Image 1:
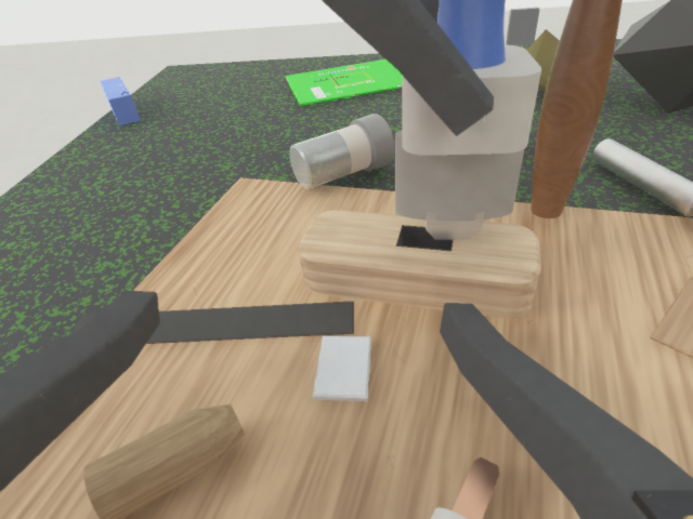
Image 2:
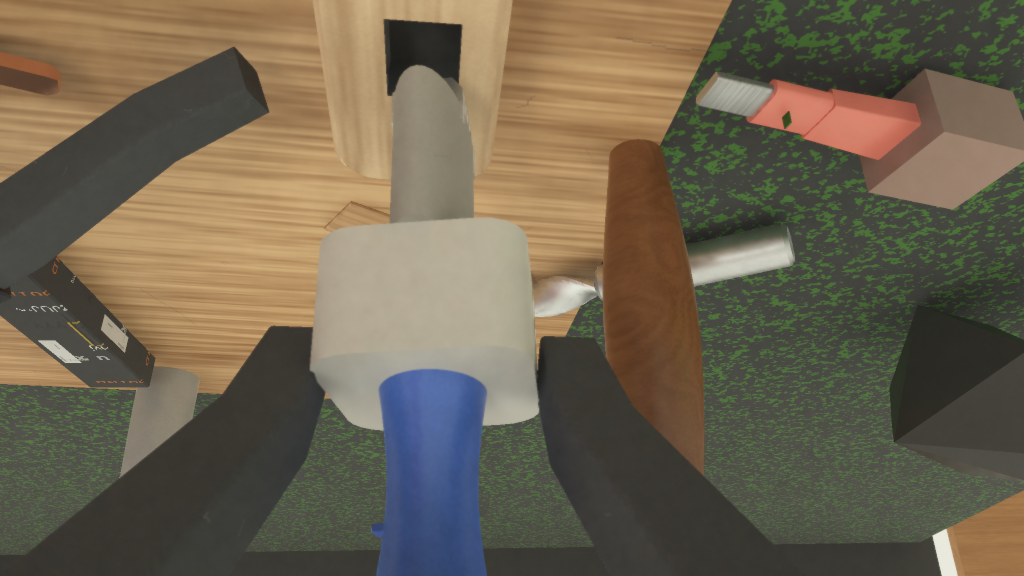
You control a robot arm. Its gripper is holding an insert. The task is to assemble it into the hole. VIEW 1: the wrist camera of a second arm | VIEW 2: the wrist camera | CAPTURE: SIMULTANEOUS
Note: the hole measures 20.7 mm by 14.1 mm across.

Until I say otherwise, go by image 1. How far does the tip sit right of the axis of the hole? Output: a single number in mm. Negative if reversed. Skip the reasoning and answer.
+9.5
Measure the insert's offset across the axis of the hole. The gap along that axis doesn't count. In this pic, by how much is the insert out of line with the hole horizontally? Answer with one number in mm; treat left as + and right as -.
-9.5 mm
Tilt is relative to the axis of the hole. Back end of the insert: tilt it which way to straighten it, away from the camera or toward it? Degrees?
Toward the camera, 2°
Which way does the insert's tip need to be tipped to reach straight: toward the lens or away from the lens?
Away from the lens, by 2°.
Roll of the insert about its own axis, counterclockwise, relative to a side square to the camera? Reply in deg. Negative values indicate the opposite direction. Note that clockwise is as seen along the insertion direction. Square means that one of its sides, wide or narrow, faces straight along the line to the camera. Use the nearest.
+8
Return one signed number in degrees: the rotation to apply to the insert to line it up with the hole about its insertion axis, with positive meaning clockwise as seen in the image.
10
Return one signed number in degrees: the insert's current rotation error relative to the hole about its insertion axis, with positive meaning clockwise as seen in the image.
-10
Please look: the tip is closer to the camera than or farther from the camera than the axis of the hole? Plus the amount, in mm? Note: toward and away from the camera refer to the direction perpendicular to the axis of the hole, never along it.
Farther, 1.9 mm
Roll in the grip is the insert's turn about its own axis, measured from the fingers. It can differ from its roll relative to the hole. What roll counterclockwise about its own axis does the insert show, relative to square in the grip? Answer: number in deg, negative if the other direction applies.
+10
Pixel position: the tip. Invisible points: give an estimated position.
(451, 233)
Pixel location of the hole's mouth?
(425, 237)
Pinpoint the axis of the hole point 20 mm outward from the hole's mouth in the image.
(427, 192)
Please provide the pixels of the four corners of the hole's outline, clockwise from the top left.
(401, 224), (454, 229), (451, 251), (395, 246)
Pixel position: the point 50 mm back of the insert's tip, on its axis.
(463, 100)
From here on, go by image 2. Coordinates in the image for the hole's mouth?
(422, 62)
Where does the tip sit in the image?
(435, 100)
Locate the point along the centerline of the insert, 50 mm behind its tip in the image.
(433, 330)
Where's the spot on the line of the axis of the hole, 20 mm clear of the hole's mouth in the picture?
(417, 147)
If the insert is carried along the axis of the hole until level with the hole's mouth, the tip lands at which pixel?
(435, 95)
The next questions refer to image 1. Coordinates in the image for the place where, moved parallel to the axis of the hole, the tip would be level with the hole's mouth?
(451, 235)
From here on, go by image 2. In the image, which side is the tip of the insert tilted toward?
Left
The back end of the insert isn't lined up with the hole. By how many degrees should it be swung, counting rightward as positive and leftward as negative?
-2°
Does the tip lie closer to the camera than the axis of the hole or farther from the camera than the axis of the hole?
Farther
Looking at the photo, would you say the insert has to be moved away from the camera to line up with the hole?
No
